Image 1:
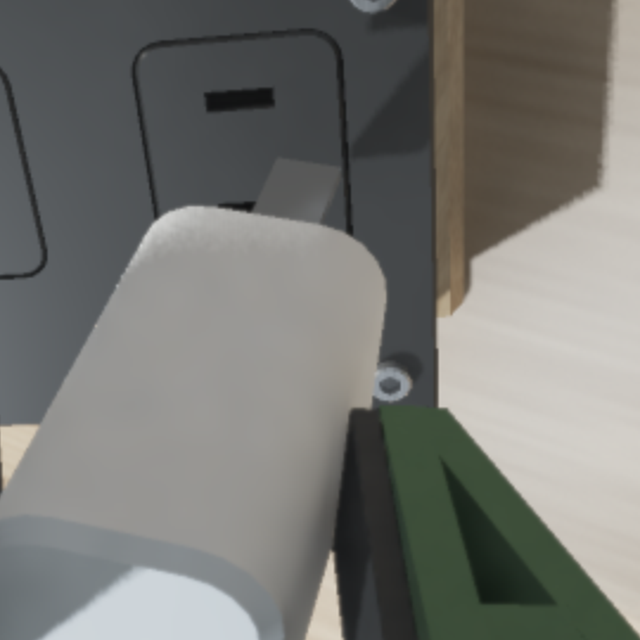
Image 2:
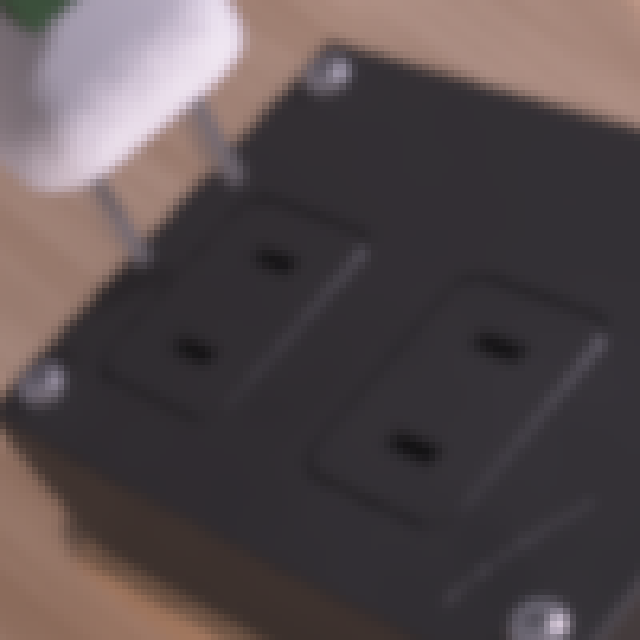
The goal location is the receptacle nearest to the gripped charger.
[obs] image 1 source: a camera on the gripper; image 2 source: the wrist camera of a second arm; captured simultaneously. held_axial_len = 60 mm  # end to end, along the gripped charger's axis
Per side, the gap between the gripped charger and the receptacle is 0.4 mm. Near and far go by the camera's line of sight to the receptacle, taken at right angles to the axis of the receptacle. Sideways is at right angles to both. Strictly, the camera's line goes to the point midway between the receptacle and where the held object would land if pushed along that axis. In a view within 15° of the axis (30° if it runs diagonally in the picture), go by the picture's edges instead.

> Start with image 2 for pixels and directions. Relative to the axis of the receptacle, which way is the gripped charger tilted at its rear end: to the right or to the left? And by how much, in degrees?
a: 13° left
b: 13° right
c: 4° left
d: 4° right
d
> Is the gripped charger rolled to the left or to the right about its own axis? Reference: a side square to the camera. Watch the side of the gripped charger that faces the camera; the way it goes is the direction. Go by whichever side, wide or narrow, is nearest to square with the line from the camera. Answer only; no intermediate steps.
right
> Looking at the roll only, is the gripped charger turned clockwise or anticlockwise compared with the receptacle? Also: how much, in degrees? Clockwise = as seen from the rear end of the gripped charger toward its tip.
9° clockwise
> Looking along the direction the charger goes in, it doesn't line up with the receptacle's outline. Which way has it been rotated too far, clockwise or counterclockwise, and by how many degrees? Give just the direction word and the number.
clockwise 9
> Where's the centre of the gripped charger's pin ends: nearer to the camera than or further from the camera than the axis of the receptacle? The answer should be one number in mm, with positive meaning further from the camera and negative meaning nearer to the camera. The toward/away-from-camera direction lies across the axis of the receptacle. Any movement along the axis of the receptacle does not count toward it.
7.0
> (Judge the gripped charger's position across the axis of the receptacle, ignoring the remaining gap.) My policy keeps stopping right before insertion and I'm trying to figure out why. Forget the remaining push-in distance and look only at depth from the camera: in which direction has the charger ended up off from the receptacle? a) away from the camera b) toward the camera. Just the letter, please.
a
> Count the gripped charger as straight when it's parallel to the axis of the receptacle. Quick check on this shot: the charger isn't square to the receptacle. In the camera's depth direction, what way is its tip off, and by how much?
Away from the camera, 9°
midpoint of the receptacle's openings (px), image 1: (245, 157)
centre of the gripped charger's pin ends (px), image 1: (304, 223)
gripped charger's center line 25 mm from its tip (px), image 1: (243, 372)
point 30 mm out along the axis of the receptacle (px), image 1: (219, 317)
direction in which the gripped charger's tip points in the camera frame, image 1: [0.28, -0.65, 0.70]
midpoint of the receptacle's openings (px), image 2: (231, 303)
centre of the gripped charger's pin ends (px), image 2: (177, 209)
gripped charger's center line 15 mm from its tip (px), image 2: (121, 110)
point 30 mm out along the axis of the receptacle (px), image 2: (82, 94)
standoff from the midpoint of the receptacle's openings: 8.4 mm
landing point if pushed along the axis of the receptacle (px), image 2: (216, 265)
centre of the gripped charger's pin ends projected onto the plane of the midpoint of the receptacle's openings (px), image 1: (308, 182)
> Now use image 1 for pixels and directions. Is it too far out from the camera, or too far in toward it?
Too far out from the camera, 2.1 mm.
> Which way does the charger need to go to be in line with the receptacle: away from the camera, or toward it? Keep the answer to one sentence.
It needs to go toward the camera.
